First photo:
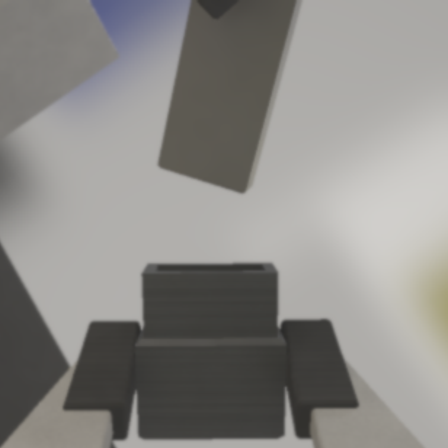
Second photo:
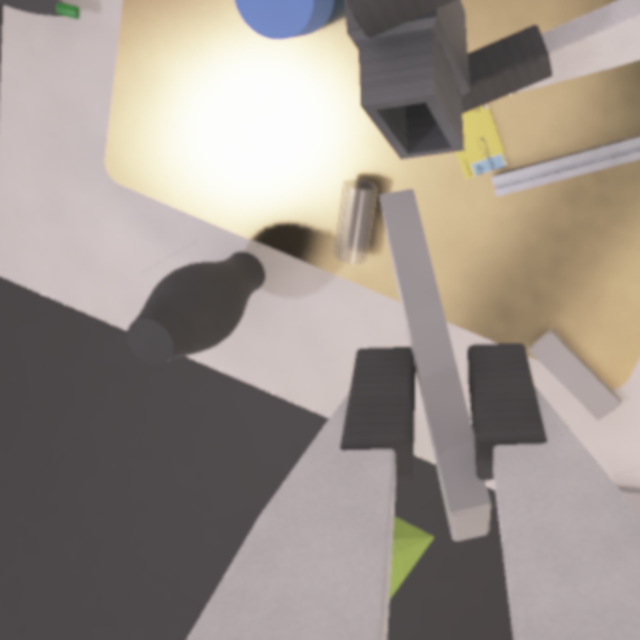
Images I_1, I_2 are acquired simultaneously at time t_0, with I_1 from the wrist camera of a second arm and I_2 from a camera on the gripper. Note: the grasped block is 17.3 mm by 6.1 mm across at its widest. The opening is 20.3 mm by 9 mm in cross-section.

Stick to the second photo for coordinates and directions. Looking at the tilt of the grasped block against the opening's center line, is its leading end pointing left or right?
Left
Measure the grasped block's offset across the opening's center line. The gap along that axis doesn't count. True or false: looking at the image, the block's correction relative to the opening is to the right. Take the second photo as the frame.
True
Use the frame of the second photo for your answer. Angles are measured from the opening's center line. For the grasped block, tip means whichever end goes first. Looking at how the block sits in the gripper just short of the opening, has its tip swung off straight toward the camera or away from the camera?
Its tip has swung 17.1° away from the camera.
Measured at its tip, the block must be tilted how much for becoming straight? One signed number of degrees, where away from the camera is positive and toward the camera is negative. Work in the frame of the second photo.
-17.1°
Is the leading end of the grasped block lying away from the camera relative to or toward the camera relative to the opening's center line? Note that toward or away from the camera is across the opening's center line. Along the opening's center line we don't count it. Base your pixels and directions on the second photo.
Away
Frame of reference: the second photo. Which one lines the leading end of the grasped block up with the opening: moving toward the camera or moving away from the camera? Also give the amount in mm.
1.9 mm toward
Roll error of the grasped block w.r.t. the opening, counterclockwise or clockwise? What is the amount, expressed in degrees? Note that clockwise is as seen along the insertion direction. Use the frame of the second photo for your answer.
13.8° clockwise
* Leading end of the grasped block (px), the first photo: (204, 178)
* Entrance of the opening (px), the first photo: (210, 267)
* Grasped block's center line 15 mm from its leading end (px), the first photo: (224, 97)
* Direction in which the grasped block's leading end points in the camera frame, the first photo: [-0.24, 0.86, 0.45]
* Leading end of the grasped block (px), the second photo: (400, 218)
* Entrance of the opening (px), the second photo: (416, 130)
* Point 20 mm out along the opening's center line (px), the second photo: (421, 234)
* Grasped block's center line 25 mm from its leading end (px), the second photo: (427, 335)
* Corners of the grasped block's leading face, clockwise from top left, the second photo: (382, 193), (409, 188), (415, 240), (391, 245)
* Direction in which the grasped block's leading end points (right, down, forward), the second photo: [-0.21, -0.88, 0.42]
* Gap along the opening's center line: 16.2 mm
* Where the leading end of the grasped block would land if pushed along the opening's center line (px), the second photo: (396, 135)
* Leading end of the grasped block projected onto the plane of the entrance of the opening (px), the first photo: (205, 264)
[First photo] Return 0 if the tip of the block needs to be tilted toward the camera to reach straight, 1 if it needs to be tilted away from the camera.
0
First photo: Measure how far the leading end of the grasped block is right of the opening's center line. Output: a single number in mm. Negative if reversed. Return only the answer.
-0.9
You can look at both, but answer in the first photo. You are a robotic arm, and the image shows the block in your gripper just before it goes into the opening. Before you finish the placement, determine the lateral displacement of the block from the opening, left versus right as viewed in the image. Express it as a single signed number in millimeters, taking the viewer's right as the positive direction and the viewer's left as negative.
-0.9 mm
